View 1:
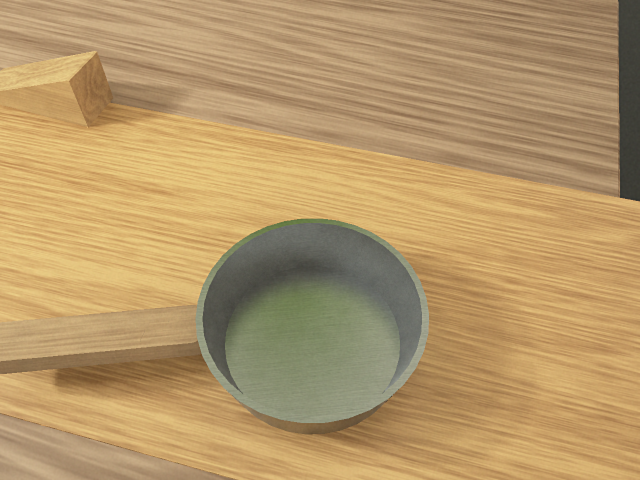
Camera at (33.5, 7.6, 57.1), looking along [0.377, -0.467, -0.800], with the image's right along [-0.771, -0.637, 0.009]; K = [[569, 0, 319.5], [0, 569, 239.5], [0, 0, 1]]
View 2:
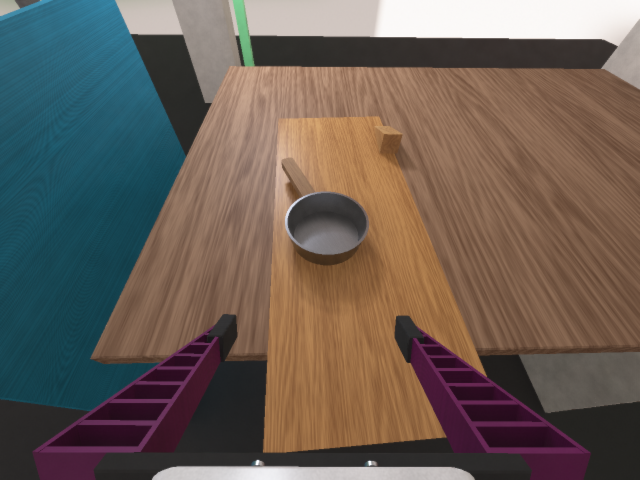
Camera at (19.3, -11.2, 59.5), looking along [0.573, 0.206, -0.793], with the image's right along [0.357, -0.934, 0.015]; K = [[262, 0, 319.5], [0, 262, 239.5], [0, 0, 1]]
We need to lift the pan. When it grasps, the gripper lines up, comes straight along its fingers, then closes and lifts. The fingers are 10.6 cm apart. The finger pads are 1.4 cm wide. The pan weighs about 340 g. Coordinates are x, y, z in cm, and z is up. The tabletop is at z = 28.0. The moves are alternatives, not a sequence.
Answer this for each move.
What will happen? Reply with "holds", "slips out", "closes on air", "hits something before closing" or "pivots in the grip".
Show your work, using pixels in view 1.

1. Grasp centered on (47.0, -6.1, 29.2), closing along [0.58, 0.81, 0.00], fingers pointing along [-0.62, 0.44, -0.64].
Open fingertips: (199, 283) and (373, 245)
Their height above the table: 1.2 cm
Way in: clear.
The fingers overlap it by 2.0 cm from their tips.
They meet a corner or a slope.
That's too steep for friction to hold.
Answer: slips out

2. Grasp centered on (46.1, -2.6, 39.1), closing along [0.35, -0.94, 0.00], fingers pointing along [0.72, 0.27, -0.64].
Open fingertips: (183, 297) and (286, 115)
Their height above the table: 11.1 cm
Way in: clear.
Between the pads: nothing. They close 8.9 cm to the side of it.
Answer: closes on air
